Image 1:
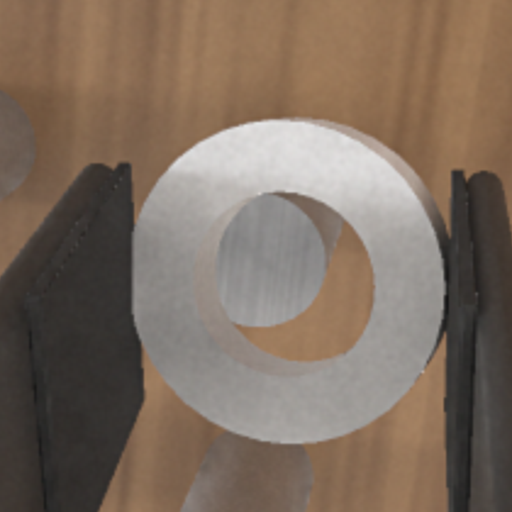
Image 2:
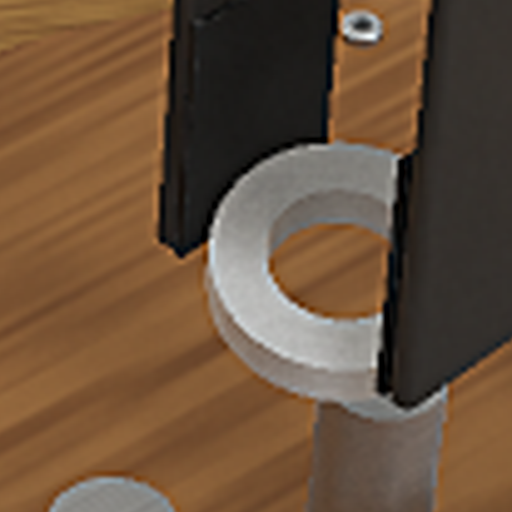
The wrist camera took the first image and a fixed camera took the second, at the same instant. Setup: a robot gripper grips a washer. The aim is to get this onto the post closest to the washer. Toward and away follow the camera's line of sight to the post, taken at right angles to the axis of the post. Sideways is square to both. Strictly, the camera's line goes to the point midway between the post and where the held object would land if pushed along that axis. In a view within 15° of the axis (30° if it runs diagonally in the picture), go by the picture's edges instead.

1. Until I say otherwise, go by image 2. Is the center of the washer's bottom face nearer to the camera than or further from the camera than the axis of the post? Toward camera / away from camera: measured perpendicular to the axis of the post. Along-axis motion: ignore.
Further
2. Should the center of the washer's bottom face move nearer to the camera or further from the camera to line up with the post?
Nearer
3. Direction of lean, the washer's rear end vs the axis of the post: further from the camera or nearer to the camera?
Nearer
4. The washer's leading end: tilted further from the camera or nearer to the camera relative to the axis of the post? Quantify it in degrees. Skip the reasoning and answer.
Further, 12°
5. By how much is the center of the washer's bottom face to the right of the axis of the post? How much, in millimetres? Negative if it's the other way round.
-6
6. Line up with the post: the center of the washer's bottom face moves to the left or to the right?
Right
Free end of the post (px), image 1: [255, 260]
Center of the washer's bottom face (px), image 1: [301, 274]
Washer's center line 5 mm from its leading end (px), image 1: [287, 282]
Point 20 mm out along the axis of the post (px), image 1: [219, 328]
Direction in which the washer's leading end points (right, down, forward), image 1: [0.17, -0.17, 0.97]
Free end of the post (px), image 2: [384, 371]
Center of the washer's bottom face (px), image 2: [338, 286]
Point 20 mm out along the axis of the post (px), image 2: [397, 242]
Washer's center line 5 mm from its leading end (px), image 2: [341, 261]
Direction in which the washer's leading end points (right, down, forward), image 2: [-0.03, 0.69, 0.72]
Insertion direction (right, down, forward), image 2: [-0.05, 0.83, 0.56]
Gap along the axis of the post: 10 mm
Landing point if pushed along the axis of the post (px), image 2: [332, 351]
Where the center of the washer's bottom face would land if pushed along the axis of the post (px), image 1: [313, 243]
